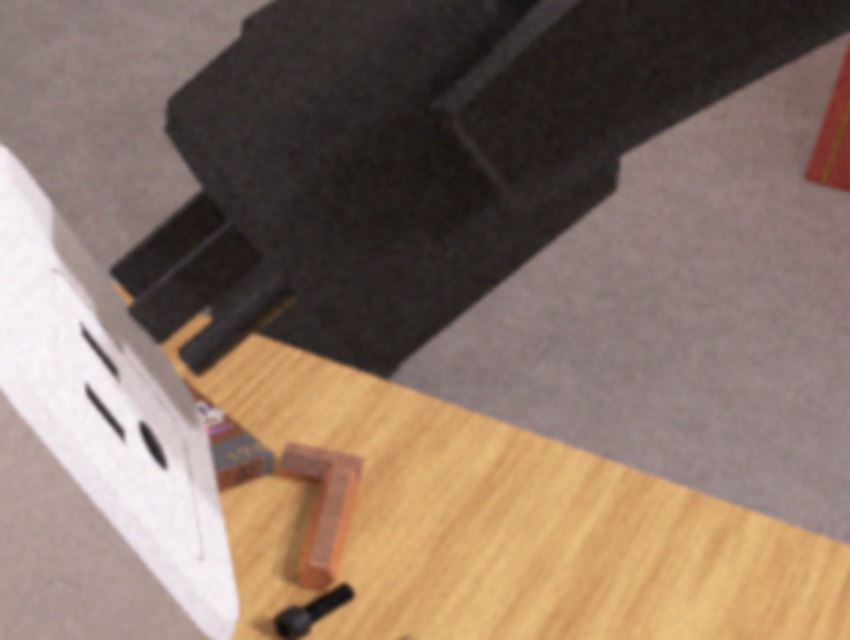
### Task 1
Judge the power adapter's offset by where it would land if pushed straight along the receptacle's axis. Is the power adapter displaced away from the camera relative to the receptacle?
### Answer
Yes
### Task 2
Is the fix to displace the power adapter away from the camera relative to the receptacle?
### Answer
No
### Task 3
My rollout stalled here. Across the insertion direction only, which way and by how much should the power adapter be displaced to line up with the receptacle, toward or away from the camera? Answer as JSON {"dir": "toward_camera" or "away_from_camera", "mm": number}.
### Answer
{"dir": "toward_camera", "mm": 17.6}
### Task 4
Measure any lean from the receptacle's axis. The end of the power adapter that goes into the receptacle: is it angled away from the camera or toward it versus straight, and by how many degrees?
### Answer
Toward the camera, 5.5°
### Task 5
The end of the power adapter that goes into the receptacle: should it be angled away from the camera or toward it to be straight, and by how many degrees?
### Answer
Away from the camera, 5.5°
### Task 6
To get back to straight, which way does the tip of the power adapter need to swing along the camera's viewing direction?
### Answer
Away from the camera
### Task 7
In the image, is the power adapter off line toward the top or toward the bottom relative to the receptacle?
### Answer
Toward the top
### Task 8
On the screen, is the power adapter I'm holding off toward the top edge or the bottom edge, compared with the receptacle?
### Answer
top
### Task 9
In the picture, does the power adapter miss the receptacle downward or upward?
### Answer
It misses upward in the picture.
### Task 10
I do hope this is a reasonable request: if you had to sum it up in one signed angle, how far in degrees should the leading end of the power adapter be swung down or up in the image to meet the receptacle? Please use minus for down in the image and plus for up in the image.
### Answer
+10.3°
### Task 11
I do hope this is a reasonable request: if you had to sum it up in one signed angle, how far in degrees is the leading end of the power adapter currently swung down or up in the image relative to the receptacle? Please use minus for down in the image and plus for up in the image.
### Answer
-10.3°
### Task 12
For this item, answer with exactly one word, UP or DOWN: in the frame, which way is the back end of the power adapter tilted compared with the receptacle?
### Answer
UP
